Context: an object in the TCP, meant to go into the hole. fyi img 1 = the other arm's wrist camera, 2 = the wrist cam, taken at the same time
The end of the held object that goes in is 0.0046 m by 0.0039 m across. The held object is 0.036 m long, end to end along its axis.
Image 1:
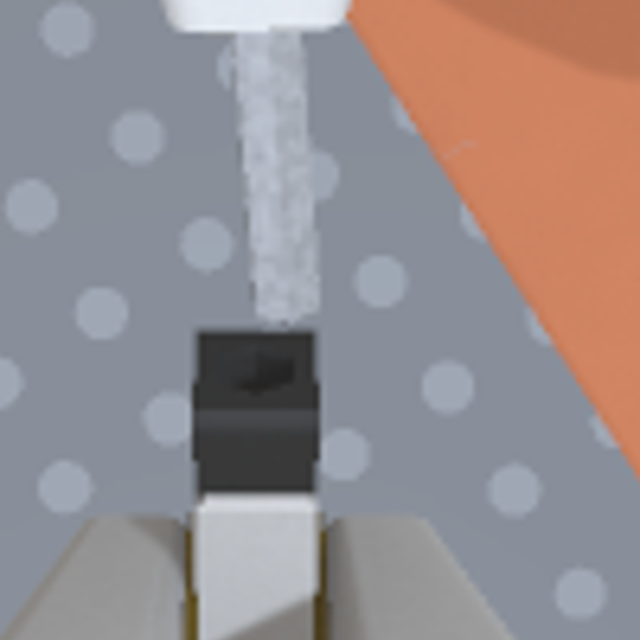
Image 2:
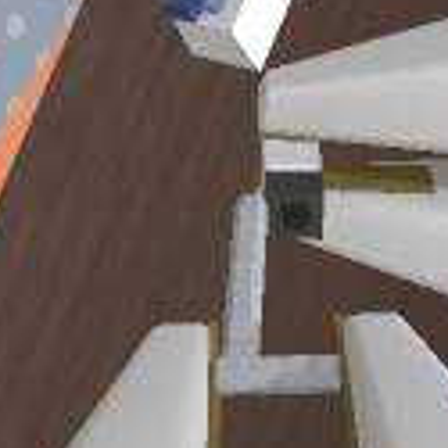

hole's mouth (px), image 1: (256, 368)
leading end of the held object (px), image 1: (287, 307)
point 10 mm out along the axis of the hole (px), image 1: (256, 226)
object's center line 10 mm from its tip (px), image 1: (275, 163)
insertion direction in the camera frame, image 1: [0.00, 0.79, 0.61]
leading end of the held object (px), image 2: (251, 205)
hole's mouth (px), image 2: (294, 216)
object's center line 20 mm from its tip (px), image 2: (244, 299)
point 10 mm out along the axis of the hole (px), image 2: (297, 256)
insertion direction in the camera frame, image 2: [-0.03, -0.60, 0.80]
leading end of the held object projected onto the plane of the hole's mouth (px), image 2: (251, 203)
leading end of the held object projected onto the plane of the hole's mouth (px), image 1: (287, 312)

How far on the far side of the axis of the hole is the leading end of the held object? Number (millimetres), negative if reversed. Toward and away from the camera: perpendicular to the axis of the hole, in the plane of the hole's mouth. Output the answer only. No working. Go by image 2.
-2.5

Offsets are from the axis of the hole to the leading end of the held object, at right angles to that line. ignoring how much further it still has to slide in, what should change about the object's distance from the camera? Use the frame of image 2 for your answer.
make it farther

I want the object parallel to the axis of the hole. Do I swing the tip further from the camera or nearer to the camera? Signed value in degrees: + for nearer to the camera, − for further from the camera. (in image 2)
-4

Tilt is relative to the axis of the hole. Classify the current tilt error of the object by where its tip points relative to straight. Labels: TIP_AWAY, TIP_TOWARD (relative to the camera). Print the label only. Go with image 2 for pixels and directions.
TIP_TOWARD

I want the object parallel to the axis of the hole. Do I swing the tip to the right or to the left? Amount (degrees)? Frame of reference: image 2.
left, 4 degrees

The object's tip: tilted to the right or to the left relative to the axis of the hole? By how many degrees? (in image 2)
right, 4 degrees
